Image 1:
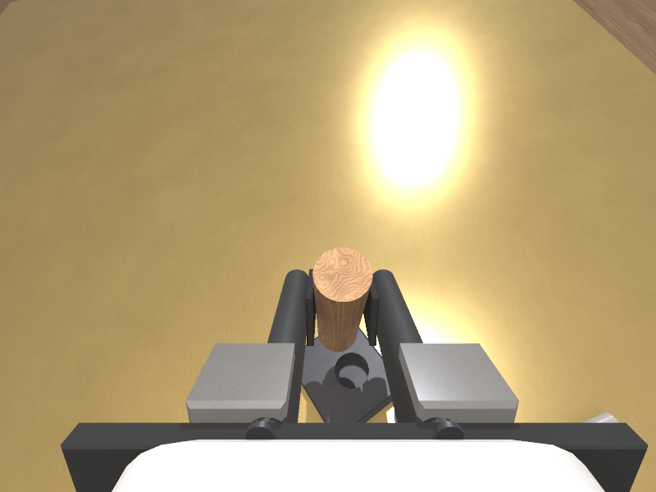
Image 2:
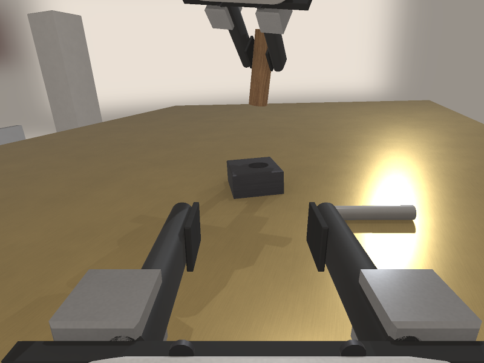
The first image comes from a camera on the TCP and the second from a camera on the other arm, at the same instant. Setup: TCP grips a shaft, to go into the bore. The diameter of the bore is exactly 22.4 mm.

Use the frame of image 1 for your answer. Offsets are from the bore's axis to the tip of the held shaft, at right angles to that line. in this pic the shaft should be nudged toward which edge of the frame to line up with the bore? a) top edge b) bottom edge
b
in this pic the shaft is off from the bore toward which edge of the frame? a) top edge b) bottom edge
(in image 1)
a
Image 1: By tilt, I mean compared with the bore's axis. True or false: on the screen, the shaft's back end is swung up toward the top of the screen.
False
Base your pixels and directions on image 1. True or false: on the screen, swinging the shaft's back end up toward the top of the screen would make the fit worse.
False
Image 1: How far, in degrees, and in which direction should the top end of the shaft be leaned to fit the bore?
9° to the left
